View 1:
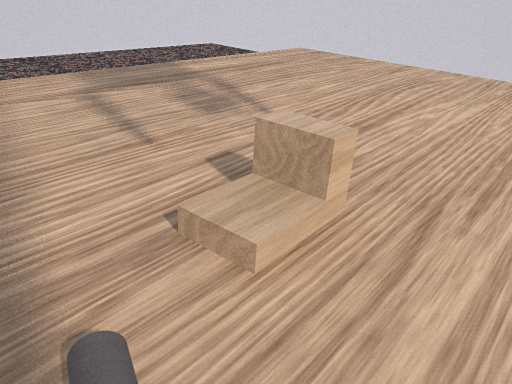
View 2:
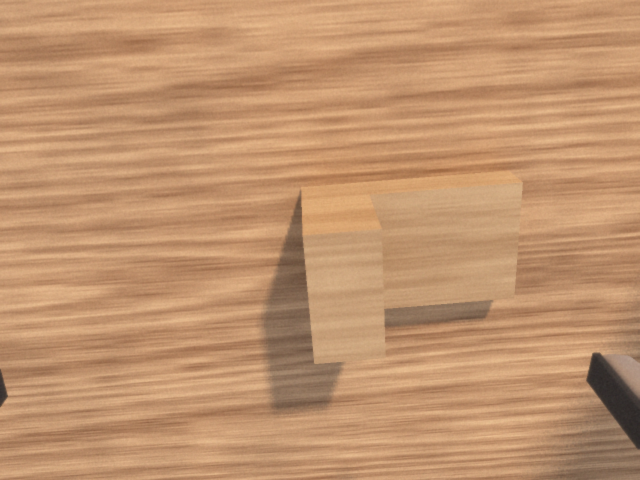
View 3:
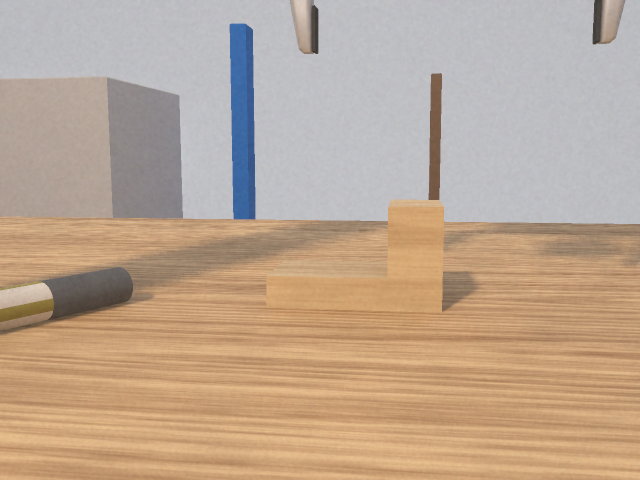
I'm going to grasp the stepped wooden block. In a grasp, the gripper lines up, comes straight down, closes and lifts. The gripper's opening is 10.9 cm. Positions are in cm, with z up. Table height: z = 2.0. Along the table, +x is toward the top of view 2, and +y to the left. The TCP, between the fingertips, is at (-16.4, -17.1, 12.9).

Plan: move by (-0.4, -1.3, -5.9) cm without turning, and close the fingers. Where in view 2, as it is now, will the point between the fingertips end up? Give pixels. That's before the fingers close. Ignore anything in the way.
(345, 258)

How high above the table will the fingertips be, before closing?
4.9 cm

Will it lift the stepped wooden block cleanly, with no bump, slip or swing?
No.

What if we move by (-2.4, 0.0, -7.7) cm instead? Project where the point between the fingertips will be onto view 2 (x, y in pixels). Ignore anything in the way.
(300, 288)

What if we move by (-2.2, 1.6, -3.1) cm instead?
(239, 373)

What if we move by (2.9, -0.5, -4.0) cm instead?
(318, 162)
